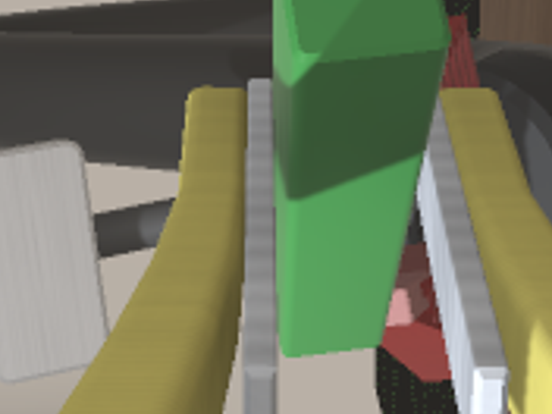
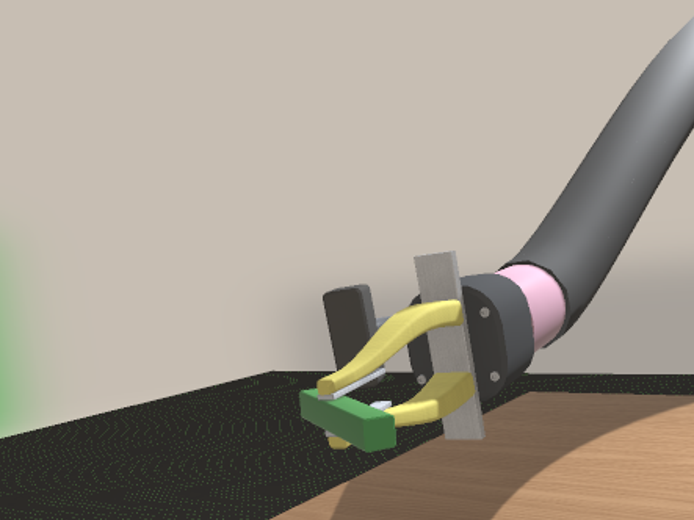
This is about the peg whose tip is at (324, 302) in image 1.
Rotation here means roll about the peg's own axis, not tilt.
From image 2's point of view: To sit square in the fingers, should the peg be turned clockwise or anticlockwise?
Anticlockwise
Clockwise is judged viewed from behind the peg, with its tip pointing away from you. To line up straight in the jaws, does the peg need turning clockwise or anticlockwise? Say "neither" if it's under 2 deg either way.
Clockwise
